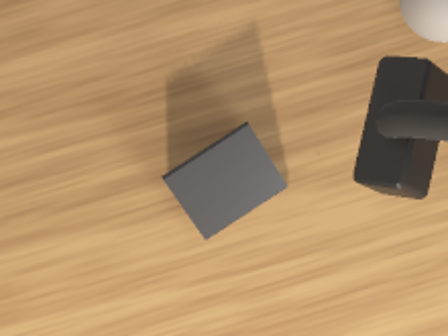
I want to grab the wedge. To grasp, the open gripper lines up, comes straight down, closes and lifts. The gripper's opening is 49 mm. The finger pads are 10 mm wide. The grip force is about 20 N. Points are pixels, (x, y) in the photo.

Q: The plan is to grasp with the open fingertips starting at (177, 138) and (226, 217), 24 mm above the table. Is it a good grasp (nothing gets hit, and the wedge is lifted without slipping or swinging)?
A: No.
